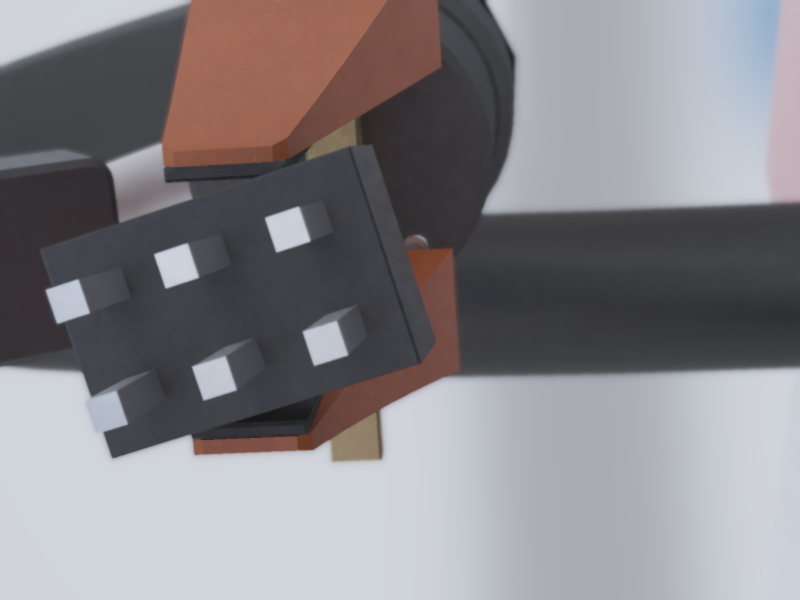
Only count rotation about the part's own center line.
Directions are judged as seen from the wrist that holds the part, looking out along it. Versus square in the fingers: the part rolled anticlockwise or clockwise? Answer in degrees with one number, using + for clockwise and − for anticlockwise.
+15
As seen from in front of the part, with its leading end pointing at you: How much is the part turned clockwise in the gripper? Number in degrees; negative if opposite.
-15
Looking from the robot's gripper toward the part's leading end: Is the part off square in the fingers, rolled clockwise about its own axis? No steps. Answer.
yes
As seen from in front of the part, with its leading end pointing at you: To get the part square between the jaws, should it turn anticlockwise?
no
